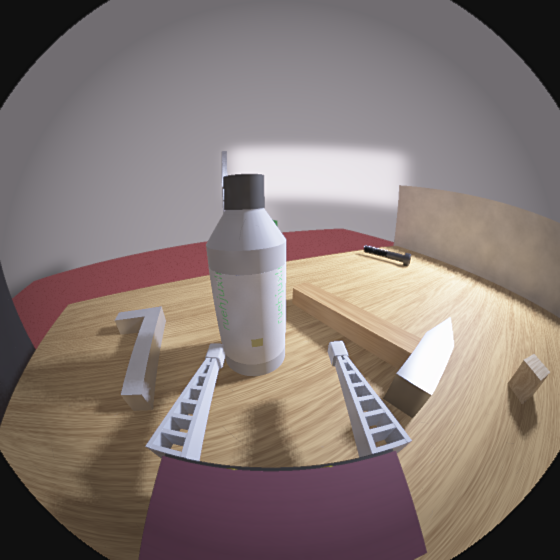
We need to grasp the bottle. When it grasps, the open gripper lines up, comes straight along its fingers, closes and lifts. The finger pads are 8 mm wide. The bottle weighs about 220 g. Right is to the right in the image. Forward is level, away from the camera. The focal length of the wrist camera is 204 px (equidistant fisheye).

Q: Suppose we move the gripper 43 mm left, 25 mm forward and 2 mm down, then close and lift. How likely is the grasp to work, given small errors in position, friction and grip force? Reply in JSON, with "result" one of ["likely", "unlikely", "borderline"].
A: {"result": "unlikely"}

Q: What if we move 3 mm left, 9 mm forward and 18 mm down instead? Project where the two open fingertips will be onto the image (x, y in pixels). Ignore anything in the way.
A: (226, 357) and (319, 356)

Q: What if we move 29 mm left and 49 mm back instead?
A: (163, 397) and (291, 407)
